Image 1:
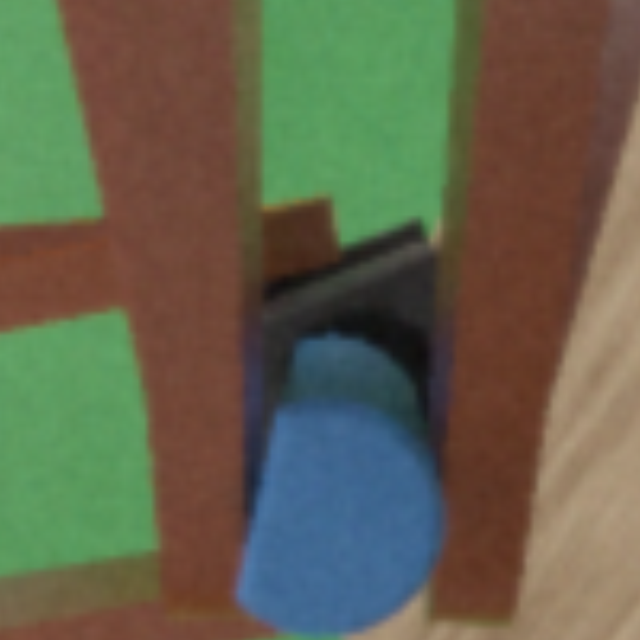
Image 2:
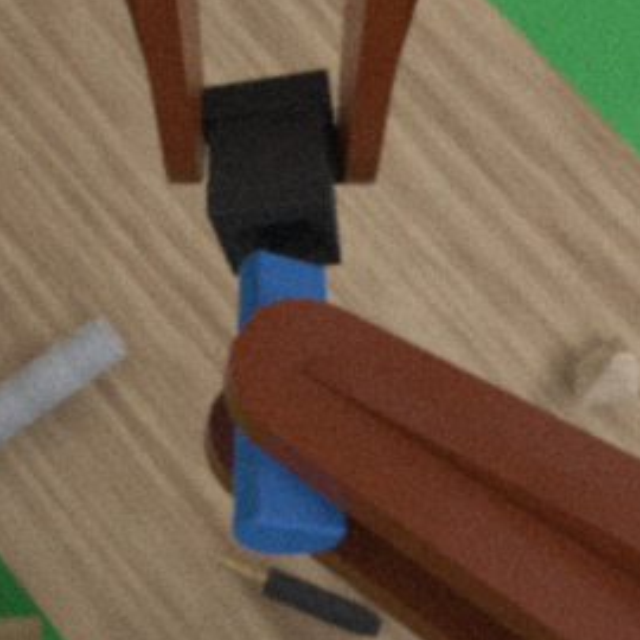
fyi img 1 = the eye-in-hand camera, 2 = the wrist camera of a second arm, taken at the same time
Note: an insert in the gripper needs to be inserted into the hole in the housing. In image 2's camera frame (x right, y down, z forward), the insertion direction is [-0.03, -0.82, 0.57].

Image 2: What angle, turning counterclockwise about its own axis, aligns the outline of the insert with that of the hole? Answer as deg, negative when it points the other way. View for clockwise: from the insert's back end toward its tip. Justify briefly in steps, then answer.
Across its tip, its midline runs from [246, 260] to [316, 279]
Matched to the hole, that would run from [243, 274] to [320, 265]
So it's rolled about 34° clockwise
=> +34
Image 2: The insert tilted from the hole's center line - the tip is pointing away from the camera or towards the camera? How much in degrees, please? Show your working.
Tip at [281, 270]
30 mm back along its center line: [287, 487]
If it were straight, that would be at [291, 496]
The difference has a component of 7.8 px towards the camera
At about 2.43 px/mm, that's 7.8 / 2.43 = 3.2 mm
Its back end leans asin(3.2 / 30) = 6° that way, so its tip points away from the camera
=> 6° away
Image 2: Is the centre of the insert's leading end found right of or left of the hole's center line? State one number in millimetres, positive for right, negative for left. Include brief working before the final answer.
Tip at [281, 270], hole at [278, 241]
Gap along the axis ≈ 7.0 mm
Pushed straight in, it lands at [280, 228]
Its miss has a component of 2.5 px right
Scale that way ≈ 6.91 px/mm
Offset = 2.5 / 6.91 = 0.4 mm
=> +0.4
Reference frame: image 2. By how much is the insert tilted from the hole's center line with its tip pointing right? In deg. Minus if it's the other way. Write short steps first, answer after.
Tip at [281, 270]
30 mm back along its center line: [287, 487]
If it were straight, that would be at [291, 496]
The difference has a component of 3.1 px left
At about 9.02 px/mm, that's 3.1 / 9.02 = 0.3 mm
Its back end leans asin(0.3 / 30) = 1° that way, so its tip points right
=> +1
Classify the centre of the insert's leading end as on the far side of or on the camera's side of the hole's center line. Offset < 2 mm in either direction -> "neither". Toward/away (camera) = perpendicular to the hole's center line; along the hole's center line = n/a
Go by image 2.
camera's side
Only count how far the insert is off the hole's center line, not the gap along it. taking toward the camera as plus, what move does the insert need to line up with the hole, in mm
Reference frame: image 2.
-3.3 mm
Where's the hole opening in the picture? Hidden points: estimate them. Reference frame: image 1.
[369, 411]
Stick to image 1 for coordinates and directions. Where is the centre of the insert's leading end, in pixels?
[331, 427]
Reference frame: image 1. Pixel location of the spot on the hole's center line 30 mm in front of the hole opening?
[430, 459]
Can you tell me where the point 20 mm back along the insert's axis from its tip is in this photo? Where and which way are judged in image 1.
[328, 473]
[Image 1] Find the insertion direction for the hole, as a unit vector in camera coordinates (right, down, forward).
[-0.07, -0.26, 0.96]
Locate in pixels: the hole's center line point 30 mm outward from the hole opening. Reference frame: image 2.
[285, 445]
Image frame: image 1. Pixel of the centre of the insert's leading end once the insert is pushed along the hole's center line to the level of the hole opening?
[322, 417]
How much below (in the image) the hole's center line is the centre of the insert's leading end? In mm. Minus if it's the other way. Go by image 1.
+0.4
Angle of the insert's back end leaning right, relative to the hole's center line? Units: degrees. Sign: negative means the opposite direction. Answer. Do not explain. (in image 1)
-6
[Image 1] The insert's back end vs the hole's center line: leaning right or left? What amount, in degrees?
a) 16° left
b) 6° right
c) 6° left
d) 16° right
c
